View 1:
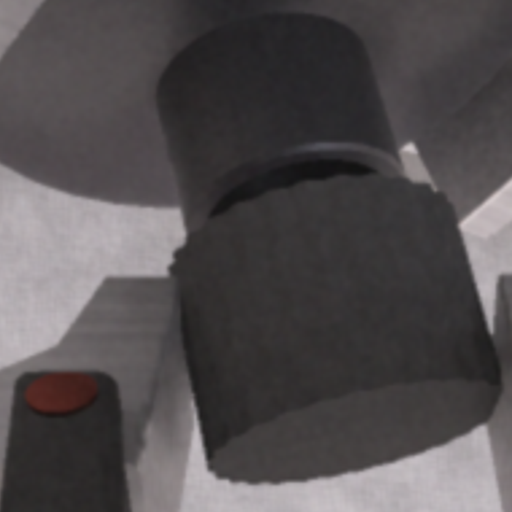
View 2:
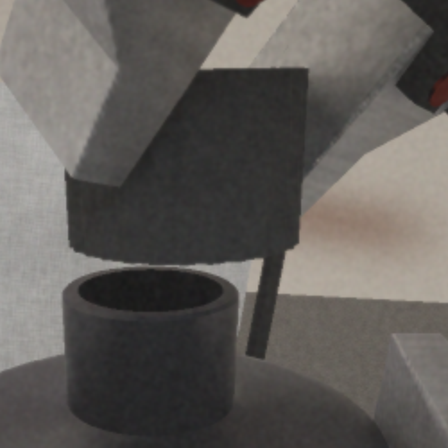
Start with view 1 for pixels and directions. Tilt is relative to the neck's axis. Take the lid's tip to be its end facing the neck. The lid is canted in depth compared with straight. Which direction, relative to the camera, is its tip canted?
Toward the camera

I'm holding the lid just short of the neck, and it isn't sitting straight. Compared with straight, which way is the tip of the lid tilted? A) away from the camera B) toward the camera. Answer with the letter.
B

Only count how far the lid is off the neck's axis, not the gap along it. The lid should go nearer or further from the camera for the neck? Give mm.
Further, 4.8 mm.

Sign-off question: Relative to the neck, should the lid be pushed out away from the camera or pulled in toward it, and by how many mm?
Out away from the camera, 4.8 mm
